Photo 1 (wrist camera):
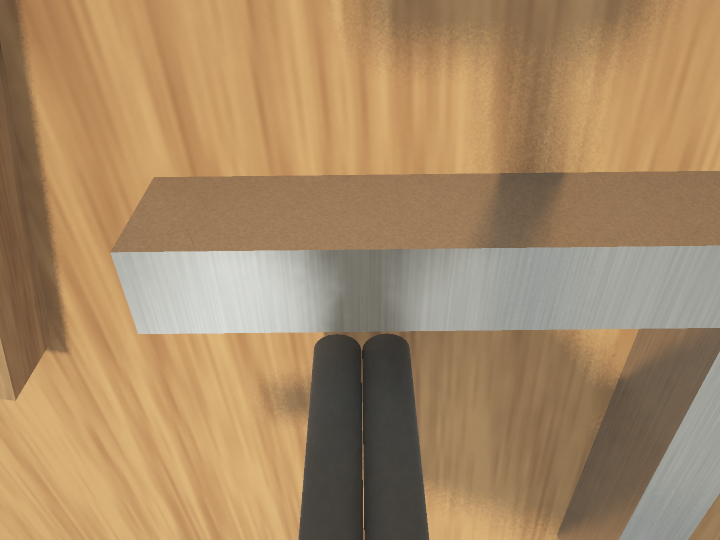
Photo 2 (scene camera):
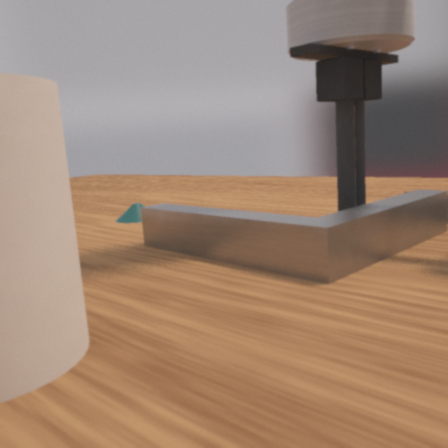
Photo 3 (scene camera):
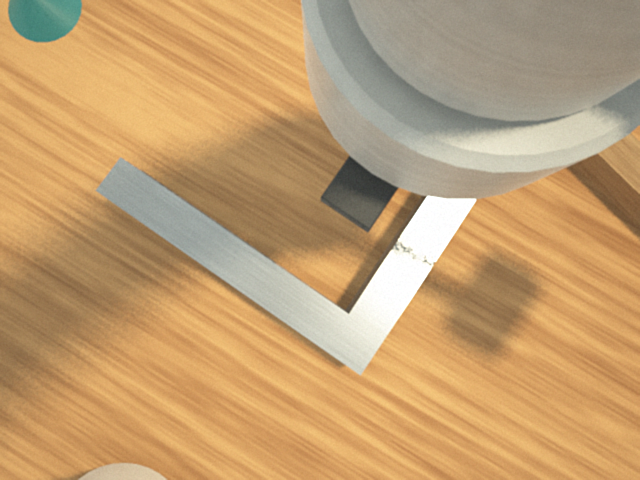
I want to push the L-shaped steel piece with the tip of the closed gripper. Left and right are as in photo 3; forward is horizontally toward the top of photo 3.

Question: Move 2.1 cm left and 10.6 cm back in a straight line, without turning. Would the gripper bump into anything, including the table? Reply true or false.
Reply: true
